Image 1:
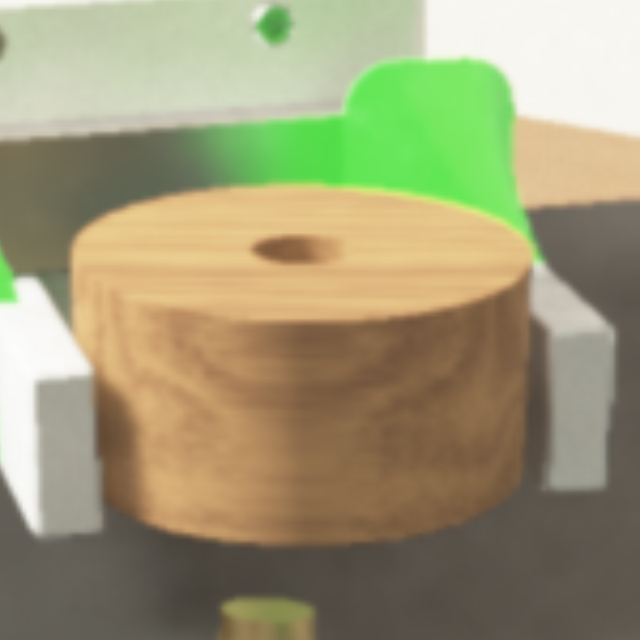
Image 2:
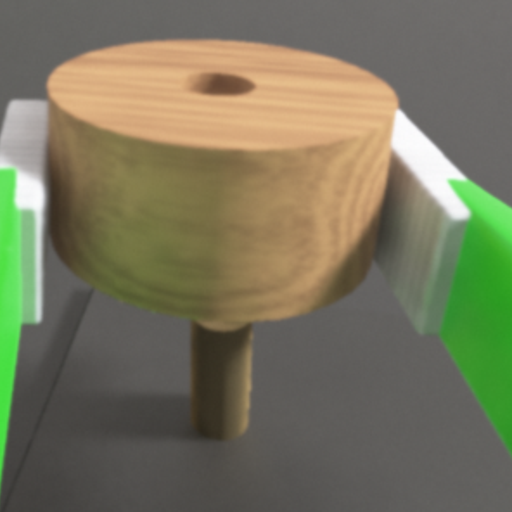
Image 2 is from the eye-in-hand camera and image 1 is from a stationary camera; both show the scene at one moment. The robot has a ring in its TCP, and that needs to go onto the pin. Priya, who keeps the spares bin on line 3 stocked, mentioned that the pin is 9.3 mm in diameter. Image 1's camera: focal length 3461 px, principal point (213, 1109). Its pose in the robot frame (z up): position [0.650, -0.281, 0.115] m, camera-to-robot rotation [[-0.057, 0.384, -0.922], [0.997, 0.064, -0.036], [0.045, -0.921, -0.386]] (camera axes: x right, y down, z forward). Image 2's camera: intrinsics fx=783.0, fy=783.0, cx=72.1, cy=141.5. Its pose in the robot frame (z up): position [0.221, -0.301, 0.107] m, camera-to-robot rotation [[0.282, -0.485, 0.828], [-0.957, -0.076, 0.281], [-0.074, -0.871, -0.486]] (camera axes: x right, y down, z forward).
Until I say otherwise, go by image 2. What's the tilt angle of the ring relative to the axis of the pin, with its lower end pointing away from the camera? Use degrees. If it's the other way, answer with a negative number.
-8
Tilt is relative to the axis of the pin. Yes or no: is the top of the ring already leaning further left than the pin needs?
no
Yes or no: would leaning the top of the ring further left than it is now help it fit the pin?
yes
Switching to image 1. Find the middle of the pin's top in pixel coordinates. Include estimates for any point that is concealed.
(268, 610)
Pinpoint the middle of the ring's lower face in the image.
(299, 466)
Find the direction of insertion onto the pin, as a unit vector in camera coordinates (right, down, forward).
[-0.04, 0.92, 0.39]
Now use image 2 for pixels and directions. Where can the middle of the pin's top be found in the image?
(221, 309)
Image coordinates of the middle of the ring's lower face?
(206, 231)
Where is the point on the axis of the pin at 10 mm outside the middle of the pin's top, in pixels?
(222, 255)
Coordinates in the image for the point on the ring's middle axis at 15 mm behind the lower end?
(213, 131)
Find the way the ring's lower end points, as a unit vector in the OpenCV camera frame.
[0.00, 0.93, 0.38]
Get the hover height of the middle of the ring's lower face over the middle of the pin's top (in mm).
14.5
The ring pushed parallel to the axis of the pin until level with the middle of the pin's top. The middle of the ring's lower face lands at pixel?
(205, 310)
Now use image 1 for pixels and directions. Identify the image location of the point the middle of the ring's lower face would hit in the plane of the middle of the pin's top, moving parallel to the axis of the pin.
(291, 609)
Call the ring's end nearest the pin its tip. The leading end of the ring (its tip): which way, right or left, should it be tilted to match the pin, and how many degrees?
Left, 2°
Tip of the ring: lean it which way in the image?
Left
